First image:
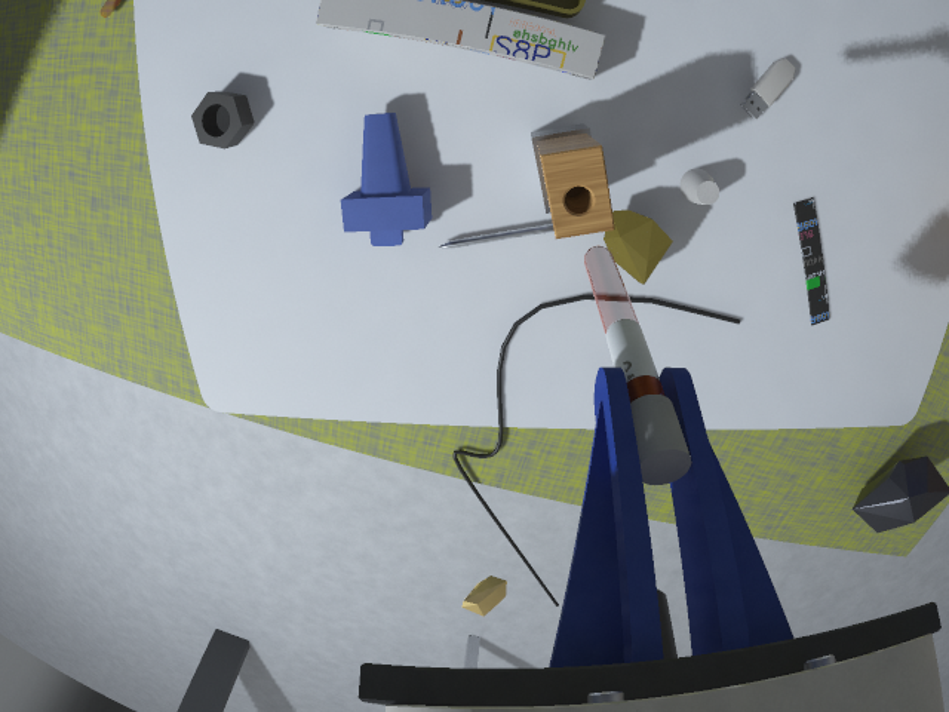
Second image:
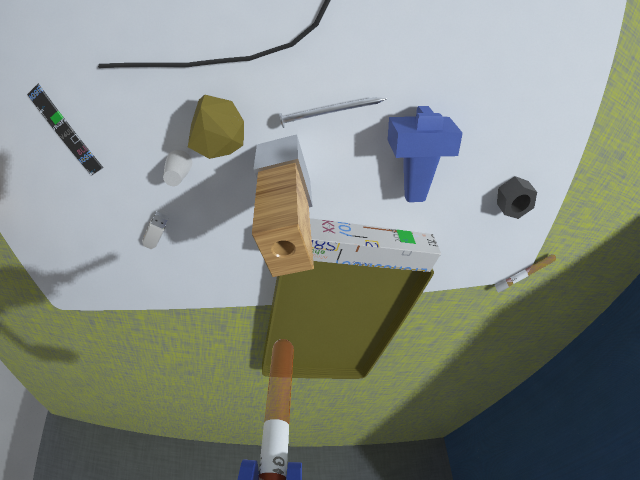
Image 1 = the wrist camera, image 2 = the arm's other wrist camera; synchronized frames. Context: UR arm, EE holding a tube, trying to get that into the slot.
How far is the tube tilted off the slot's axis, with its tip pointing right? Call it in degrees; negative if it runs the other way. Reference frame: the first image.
-4
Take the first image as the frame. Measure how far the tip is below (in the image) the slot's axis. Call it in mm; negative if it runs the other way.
4.0
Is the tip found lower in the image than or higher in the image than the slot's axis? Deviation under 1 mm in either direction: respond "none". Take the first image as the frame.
lower
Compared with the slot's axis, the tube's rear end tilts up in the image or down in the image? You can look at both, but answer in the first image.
down
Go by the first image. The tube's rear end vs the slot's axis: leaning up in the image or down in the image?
down
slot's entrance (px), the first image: (579, 200)
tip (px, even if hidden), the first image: (596, 253)
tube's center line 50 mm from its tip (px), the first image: (632, 360)
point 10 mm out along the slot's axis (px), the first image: (581, 205)
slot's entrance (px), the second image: (283, 249)
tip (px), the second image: (283, 341)
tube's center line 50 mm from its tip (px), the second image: (274, 449)
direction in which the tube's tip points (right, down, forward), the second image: [0.00, -0.54, 0.84]
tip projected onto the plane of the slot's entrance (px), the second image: (282, 244)
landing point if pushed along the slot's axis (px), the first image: (578, 210)
